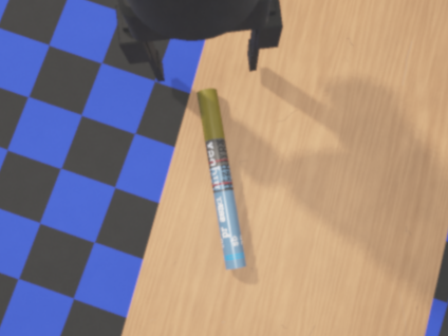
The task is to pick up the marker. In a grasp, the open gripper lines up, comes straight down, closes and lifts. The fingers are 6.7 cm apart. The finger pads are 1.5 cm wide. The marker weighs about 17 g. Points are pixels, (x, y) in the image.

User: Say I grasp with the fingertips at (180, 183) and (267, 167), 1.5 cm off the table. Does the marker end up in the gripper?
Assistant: No.
